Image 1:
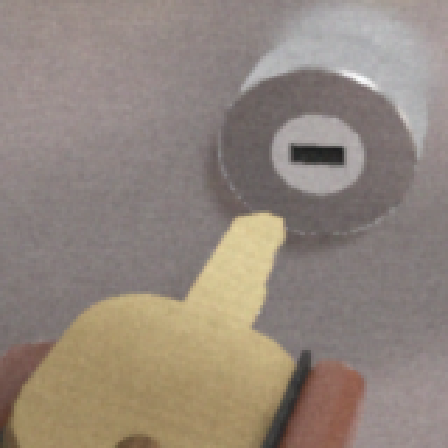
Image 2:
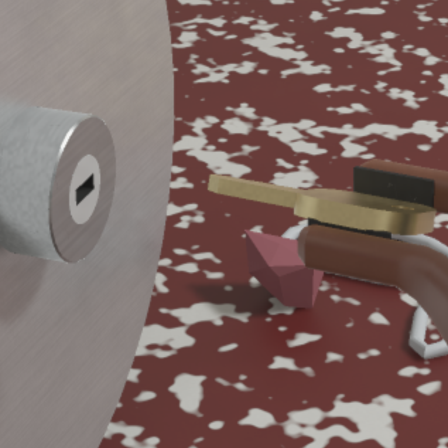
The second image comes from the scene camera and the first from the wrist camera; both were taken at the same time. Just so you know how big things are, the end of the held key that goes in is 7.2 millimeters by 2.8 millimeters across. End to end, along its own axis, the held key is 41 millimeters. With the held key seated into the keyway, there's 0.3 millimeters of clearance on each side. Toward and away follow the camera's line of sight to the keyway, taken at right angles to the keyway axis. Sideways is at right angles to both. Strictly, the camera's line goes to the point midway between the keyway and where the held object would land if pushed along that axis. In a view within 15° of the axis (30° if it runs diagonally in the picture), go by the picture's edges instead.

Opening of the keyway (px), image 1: x=318, y=155
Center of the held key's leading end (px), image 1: x=270, y=224
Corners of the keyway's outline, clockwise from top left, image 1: x=290, y=143, x=345, y=146, x=345, y=166, x=290, y=163
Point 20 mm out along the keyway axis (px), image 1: x=282, y=235
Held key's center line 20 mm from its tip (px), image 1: x=204, y=339
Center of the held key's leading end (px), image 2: x=211, y=182
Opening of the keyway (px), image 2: x=84, y=189
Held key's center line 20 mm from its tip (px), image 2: x=313, y=201
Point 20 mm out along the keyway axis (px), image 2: x=182, y=205
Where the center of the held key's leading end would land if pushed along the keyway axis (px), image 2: x=83, y=162
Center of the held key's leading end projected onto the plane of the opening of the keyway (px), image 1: x=319, y=120
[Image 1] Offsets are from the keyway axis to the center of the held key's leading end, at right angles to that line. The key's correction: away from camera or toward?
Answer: Away from the camera.
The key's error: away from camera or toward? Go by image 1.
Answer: Toward the camera.
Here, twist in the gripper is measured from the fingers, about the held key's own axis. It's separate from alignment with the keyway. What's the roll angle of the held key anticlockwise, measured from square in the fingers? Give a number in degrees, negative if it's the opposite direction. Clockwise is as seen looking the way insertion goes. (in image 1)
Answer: -22
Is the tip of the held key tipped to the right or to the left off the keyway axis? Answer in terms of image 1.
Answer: Right
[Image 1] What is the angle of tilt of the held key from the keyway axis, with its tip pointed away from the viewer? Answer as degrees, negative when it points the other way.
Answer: -1
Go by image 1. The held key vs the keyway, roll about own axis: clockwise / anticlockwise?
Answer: Clockwise
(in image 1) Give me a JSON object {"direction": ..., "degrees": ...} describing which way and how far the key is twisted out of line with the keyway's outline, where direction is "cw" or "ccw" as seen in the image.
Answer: {"direction": "cw", "degrees": 22}
